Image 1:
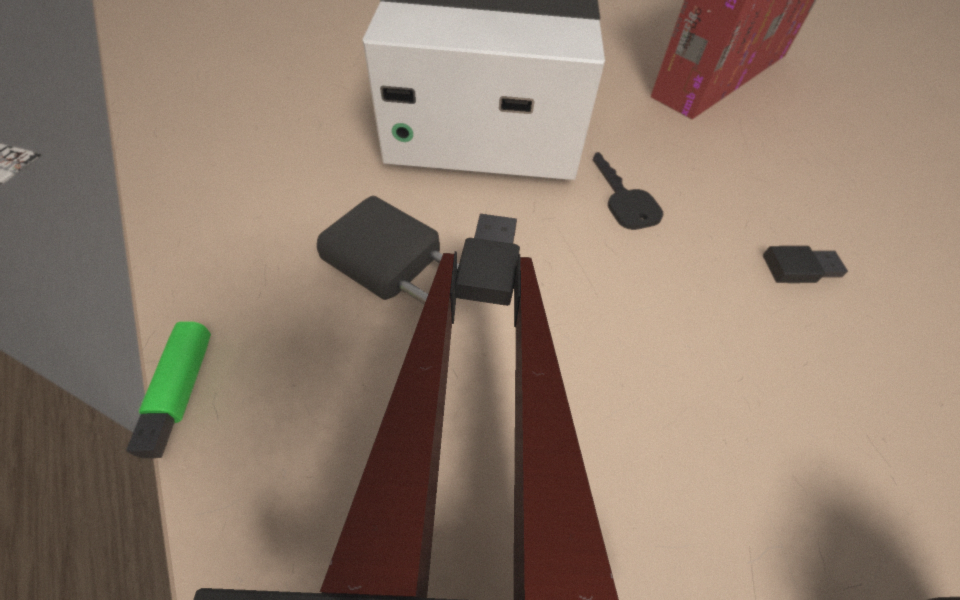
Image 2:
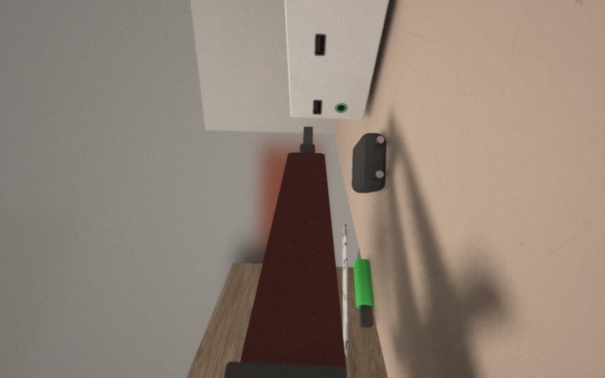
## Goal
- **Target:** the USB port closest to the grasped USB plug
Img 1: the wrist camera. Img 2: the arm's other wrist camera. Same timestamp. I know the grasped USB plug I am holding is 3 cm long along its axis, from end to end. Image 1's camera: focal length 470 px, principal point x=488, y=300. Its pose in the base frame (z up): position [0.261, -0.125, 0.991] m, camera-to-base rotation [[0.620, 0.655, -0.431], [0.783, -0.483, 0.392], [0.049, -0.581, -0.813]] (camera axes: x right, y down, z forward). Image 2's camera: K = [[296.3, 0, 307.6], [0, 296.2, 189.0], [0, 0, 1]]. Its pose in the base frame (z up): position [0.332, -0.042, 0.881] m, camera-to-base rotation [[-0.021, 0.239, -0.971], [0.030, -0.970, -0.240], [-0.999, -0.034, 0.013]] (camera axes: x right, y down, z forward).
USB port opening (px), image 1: x=516, y=105
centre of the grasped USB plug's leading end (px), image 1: x=498, y=220
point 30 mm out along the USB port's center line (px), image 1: x=513, y=149
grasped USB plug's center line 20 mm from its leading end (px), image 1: x=488, y=267
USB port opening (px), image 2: x=320, y=45
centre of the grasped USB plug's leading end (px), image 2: x=308, y=134
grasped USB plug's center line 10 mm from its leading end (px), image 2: x=307, y=150
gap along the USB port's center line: 73.4 mm
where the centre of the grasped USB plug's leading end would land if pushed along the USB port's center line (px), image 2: x=312, y=50
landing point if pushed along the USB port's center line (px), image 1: x=509, y=93
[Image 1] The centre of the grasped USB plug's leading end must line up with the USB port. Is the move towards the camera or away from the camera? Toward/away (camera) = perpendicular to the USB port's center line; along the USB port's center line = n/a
away
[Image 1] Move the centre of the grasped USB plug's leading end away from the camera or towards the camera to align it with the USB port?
away
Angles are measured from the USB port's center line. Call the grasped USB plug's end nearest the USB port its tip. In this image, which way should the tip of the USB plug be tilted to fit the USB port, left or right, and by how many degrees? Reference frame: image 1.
Left, 5 degrees
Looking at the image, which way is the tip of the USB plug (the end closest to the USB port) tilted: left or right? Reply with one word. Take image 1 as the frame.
right
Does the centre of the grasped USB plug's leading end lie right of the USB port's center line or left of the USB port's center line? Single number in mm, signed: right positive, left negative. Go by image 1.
-3.4
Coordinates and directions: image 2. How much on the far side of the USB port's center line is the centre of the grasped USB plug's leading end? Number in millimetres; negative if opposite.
3.5
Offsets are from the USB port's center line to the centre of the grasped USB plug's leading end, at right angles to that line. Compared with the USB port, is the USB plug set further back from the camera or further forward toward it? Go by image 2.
Further back
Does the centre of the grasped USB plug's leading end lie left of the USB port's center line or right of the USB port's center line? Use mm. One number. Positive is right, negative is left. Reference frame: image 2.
-4.8
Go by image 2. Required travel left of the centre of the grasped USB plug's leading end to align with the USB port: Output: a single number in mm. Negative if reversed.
-4.8
